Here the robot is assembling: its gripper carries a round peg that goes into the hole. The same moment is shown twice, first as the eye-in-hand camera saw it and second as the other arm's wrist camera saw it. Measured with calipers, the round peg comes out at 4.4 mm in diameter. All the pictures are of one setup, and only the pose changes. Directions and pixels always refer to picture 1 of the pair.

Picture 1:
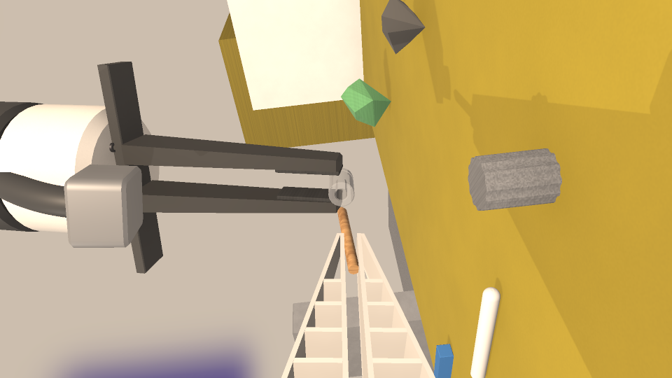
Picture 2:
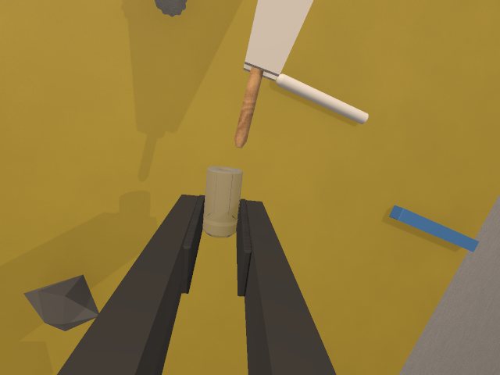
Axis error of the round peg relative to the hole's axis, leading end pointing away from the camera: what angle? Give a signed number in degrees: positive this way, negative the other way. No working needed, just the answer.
-8
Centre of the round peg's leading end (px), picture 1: (341, 208)
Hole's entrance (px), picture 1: (341, 194)
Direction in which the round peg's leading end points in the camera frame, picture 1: [-0.08, -0.49, 0.87]
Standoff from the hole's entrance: 0.008 m

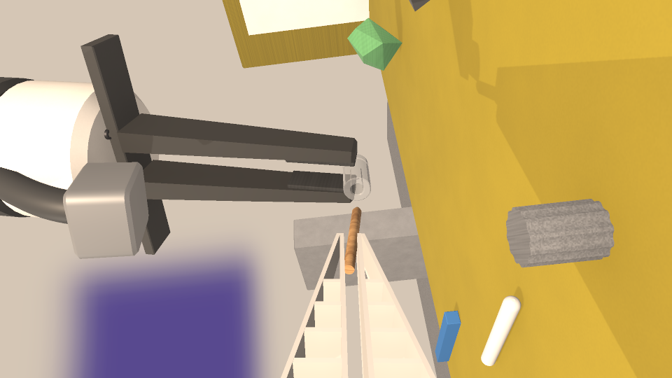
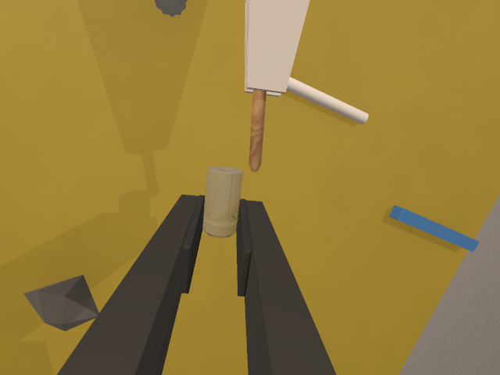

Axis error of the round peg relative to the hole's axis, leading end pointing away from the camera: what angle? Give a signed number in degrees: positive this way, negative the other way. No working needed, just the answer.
4
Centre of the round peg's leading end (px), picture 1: (357, 208)
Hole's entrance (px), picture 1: (357, 189)
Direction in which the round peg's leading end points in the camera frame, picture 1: [0.13, -0.49, 0.86]
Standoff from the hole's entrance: 0.000 m

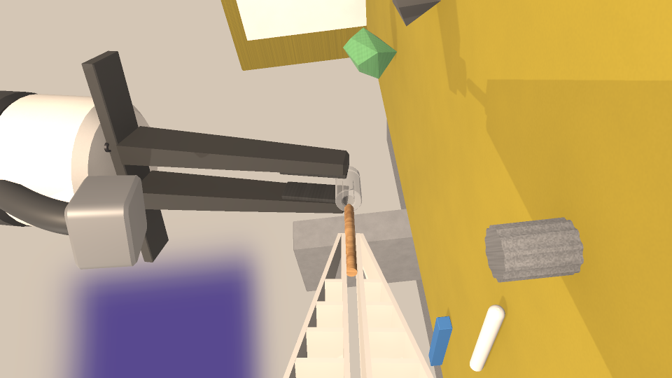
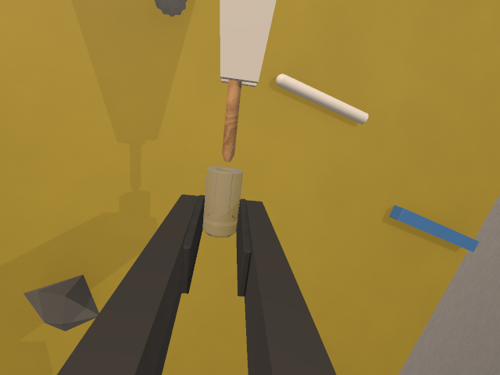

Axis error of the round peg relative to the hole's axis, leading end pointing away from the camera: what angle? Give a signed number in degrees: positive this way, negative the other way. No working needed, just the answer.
0
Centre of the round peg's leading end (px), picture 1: (348, 205)
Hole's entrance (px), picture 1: (348, 201)
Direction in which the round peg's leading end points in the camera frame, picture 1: [0.01, -0.55, 0.84]
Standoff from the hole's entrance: 0.003 m
